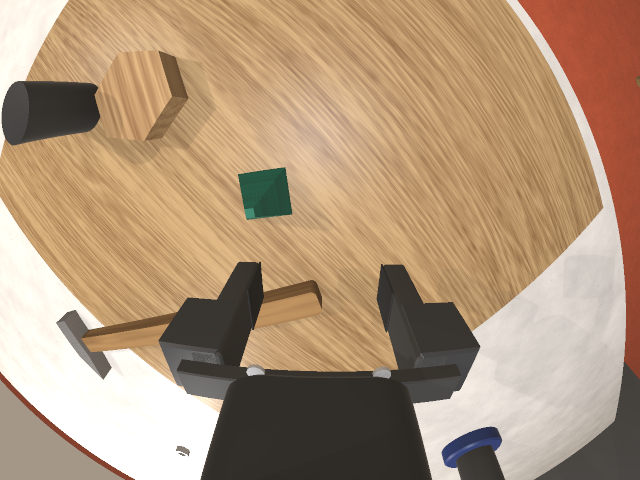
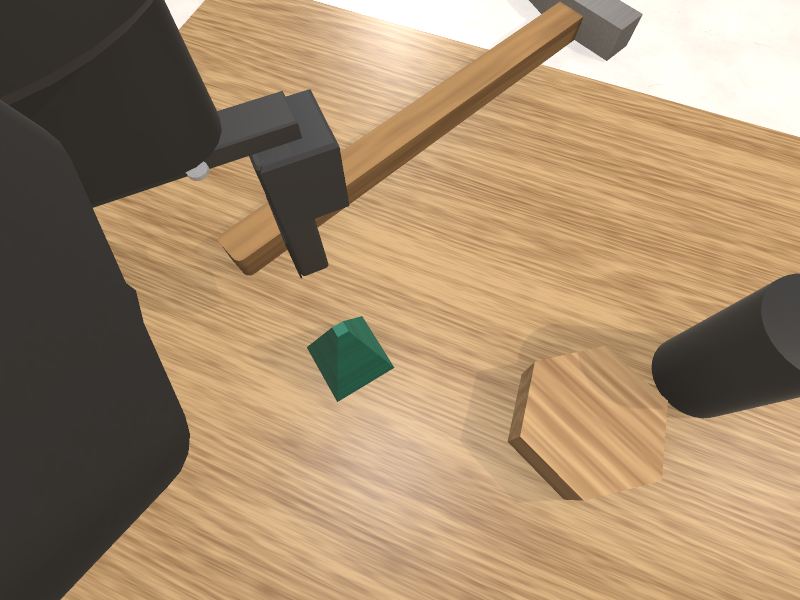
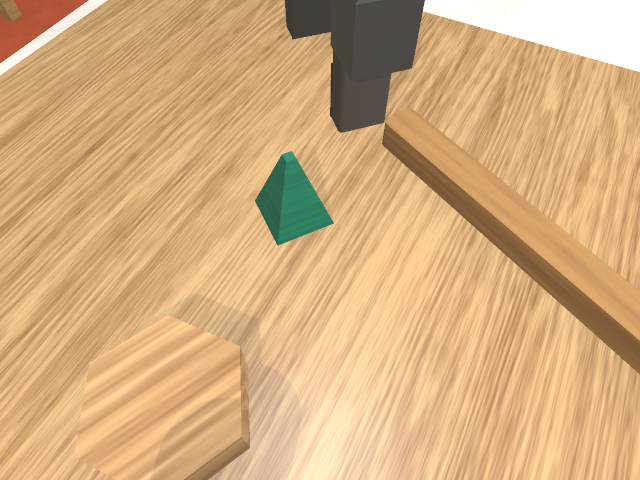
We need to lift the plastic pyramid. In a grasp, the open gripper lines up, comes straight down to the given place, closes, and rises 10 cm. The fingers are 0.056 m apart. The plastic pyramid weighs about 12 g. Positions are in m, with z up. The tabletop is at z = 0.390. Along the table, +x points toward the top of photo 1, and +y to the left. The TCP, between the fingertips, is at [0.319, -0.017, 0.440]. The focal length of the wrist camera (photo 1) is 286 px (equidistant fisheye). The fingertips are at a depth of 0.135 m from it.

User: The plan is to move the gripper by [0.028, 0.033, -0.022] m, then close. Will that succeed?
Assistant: Yes

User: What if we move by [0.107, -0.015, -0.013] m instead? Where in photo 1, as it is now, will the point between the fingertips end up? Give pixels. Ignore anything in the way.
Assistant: [354, 48]

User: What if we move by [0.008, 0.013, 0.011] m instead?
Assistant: [290, 279]
